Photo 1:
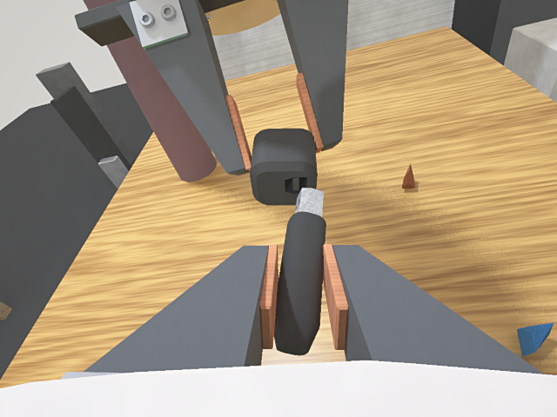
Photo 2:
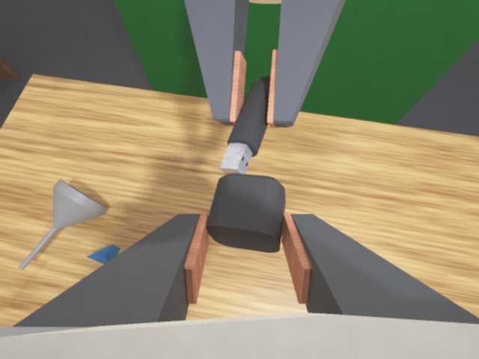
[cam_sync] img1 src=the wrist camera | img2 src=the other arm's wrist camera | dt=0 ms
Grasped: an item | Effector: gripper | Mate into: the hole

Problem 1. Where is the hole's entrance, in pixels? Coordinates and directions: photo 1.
[295, 185]

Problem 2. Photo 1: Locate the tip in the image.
[309, 195]

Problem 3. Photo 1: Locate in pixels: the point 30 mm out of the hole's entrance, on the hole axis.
[297, 261]

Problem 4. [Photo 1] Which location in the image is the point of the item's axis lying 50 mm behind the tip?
[292, 348]

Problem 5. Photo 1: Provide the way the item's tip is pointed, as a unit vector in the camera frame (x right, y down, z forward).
[0.15, -0.77, 0.62]

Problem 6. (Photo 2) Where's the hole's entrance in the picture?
[241, 183]

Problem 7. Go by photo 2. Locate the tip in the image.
[232, 173]

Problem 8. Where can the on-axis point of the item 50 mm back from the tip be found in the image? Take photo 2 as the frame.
[267, 84]

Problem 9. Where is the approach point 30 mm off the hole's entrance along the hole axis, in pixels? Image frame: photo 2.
[255, 121]

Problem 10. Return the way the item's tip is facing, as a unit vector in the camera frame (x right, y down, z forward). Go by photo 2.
[-0.32, 0.84, -0.44]

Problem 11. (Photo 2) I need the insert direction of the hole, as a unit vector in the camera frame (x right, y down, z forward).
[-0.20, 0.86, -0.47]

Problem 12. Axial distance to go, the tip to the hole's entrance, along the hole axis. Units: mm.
4.1 mm

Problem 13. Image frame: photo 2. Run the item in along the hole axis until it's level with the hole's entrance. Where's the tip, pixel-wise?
[229, 183]

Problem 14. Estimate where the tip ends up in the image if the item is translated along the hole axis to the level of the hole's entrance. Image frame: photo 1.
[309, 186]

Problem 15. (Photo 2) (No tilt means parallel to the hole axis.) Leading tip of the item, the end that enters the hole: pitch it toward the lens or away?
Toward the lens

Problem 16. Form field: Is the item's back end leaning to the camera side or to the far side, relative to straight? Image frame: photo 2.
The back end leans 2° to the camera side.

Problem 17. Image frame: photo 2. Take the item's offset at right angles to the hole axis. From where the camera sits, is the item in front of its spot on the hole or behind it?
behind

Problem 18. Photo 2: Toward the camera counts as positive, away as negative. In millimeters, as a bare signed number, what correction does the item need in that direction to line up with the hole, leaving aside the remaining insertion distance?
1.9

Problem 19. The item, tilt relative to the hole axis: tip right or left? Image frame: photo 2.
left

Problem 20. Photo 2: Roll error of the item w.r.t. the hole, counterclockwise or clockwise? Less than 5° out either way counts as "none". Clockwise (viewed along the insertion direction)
clockwise

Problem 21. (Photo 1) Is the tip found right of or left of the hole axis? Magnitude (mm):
right, 4.7 mm

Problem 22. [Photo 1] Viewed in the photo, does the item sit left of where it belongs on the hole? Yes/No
No
